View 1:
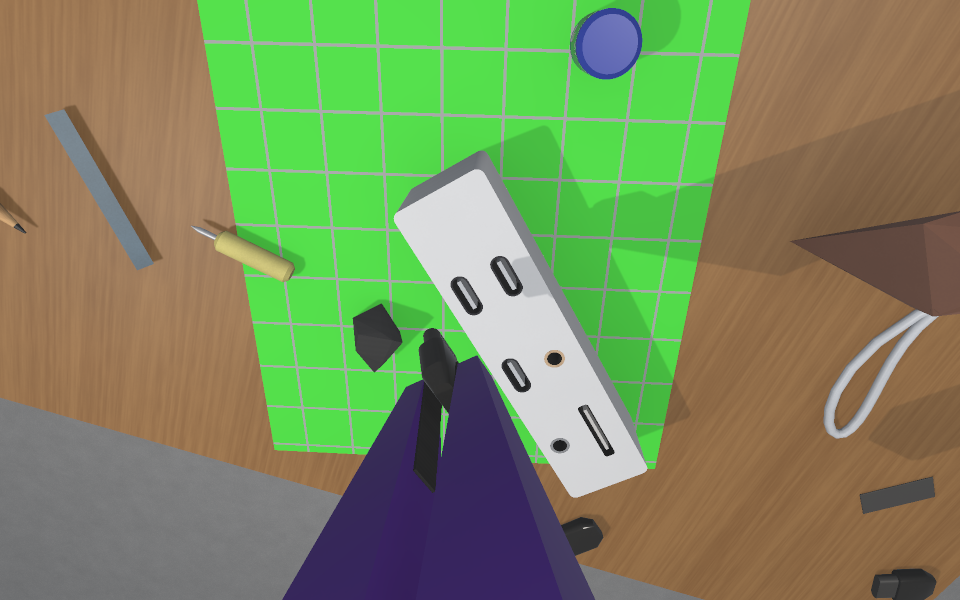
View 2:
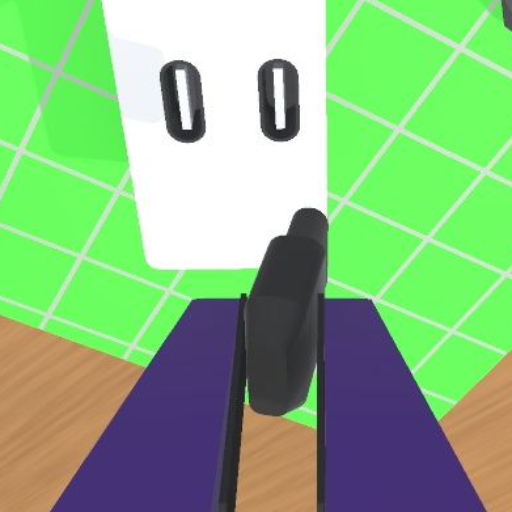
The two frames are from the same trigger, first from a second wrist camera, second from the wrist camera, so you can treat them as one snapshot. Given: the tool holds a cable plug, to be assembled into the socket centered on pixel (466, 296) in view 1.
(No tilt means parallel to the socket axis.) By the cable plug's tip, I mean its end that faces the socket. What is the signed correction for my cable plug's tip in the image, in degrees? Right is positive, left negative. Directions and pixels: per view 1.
12°

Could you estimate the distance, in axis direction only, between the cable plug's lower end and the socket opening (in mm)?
42.6 mm

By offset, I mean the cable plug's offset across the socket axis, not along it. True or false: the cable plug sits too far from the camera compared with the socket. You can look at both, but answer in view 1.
True

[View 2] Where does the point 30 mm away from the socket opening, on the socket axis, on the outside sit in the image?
(274, 193)

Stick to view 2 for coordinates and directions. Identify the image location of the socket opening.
(279, 101)

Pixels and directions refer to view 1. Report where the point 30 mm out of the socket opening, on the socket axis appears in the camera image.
(461, 329)

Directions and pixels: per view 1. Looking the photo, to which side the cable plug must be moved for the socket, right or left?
Right

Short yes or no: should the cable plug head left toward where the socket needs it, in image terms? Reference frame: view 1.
No

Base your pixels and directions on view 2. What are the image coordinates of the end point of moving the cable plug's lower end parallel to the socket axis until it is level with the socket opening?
(311, 112)

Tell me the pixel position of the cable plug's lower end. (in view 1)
(440, 347)

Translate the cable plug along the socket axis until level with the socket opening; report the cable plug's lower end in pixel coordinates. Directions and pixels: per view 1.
(450, 297)

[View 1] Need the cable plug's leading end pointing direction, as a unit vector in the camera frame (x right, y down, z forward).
[-0.16, -0.42, 0.89]

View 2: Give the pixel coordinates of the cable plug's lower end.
(310, 250)

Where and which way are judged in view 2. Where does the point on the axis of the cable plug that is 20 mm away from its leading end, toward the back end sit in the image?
(286, 323)

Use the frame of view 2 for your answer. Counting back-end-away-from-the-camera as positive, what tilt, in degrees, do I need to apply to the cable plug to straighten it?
5 degrees

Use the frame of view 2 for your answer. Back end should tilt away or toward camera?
away
